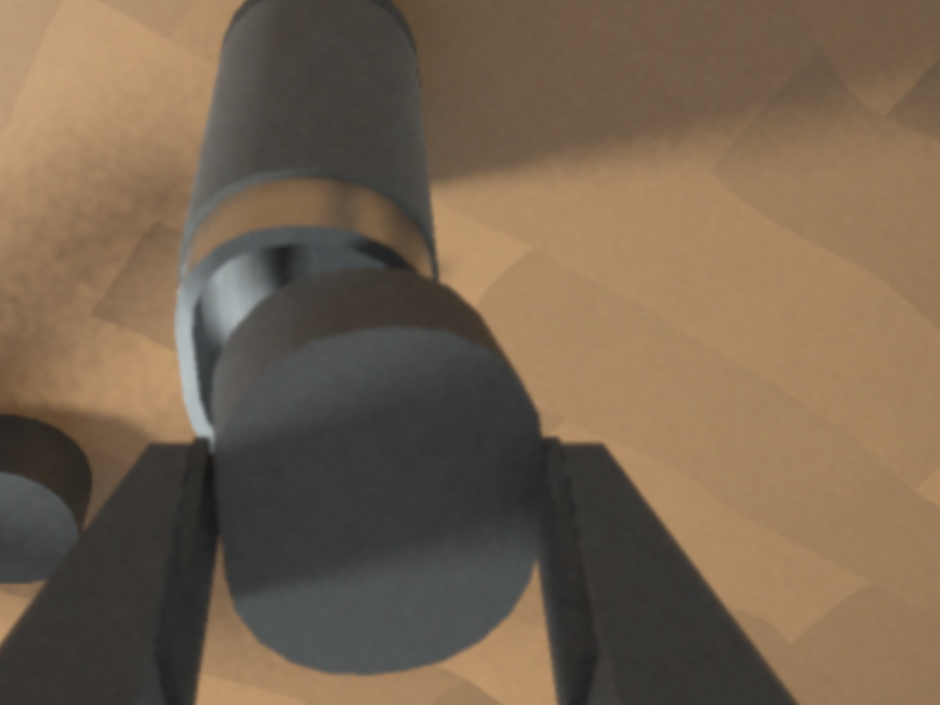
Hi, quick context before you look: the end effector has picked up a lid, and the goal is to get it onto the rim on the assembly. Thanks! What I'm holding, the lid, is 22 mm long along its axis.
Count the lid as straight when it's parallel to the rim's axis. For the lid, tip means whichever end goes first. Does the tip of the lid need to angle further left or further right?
Further right

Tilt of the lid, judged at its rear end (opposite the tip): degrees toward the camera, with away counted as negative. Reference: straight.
14°

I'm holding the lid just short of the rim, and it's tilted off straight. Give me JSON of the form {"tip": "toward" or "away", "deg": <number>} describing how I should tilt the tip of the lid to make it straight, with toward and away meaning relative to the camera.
{"tip": "toward", "deg": 14}

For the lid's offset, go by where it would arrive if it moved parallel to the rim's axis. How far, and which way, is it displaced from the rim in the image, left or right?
7.7 mm right

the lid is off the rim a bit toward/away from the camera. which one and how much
away, 4.1 mm

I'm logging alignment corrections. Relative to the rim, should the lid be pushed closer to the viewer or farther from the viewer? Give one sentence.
It should be pushed closer to the viewer.
